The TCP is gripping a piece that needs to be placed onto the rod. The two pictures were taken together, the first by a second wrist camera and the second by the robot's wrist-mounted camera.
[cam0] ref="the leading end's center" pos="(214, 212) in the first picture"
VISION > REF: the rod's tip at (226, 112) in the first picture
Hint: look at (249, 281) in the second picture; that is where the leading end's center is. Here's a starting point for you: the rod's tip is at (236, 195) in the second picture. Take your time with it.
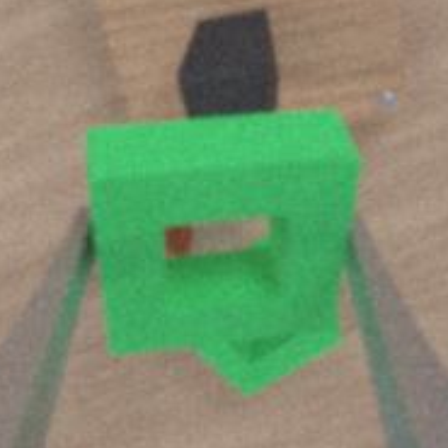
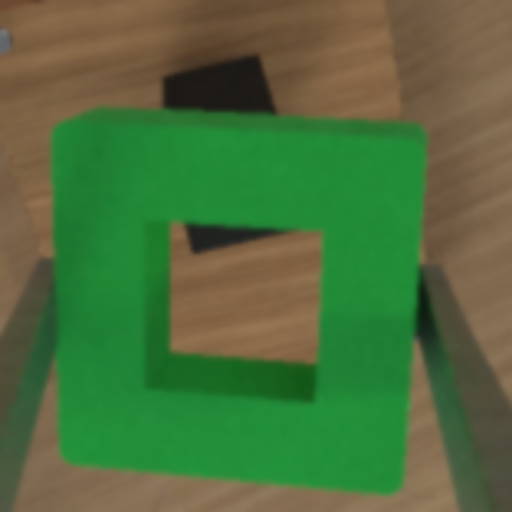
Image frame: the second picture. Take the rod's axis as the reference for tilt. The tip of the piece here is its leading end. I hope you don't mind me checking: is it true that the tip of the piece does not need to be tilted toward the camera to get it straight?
No

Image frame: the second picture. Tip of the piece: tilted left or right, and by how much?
Right by 12.2°

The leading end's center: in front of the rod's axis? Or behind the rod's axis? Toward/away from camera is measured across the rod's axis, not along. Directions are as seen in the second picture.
in front

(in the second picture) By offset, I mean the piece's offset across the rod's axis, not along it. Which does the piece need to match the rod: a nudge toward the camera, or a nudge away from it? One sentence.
It needs a nudge away from the camera.

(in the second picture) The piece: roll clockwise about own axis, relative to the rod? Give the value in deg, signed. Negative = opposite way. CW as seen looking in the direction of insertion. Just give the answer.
13.1

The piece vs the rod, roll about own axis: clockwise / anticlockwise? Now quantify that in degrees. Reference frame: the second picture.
clockwise, 13.1°
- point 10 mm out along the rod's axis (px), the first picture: (222, 131)
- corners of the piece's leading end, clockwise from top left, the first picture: (83, 126), (341, 106), (315, 279), (105, 302)
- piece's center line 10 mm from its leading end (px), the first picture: (222, 249)
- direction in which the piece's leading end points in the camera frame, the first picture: [-0.18, -0.68, 0.71]
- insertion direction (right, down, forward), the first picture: [0.06, -0.53, 0.85]
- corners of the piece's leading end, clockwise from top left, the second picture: (86, 105), (428, 122), (406, 450), (91, 422)
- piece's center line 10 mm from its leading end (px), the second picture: (236, 303)
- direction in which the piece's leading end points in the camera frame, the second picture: [0.15, -0.27, 0.95]
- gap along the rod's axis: 38.0 mm
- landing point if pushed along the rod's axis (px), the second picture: (231, 174)
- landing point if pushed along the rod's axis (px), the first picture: (229, 127)
